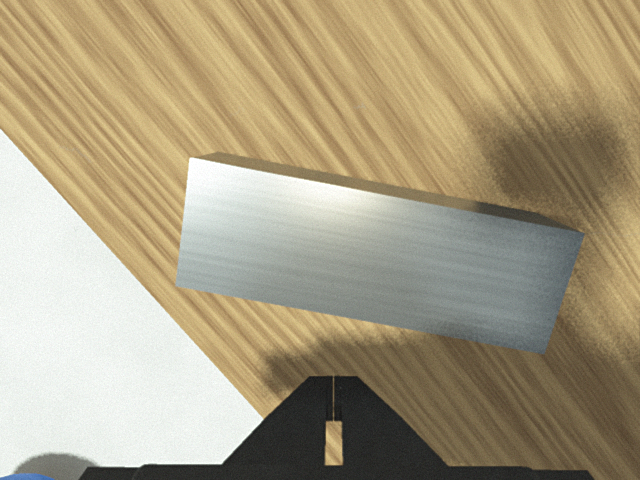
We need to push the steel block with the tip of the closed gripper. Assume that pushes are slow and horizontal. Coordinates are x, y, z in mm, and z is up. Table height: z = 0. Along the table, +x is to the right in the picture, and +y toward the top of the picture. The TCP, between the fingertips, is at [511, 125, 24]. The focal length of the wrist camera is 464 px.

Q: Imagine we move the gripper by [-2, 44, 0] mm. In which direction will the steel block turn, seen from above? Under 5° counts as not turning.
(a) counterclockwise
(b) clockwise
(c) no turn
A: b

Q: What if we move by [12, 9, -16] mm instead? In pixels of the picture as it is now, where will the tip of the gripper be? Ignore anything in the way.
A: [370, 334]

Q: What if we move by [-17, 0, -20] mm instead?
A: [283, 351]

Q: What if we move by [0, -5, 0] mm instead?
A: [333, 397]

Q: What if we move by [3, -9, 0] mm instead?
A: [341, 410]

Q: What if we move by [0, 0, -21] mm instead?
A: [333, 350]

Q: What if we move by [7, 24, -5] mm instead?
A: [357, 304]
